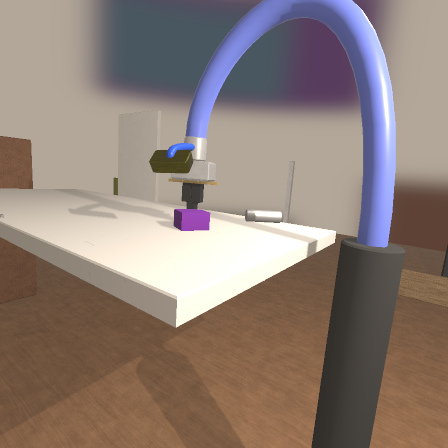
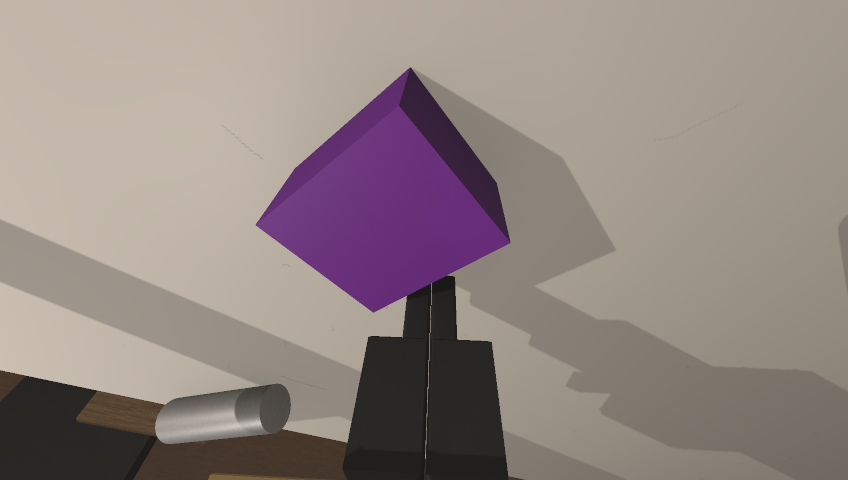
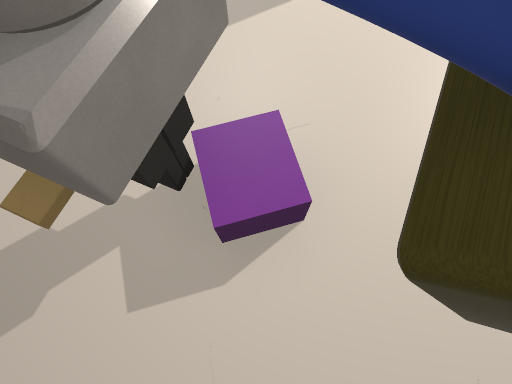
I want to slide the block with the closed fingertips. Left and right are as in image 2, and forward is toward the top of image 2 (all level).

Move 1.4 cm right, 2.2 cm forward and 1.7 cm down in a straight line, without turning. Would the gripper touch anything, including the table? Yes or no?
Yes
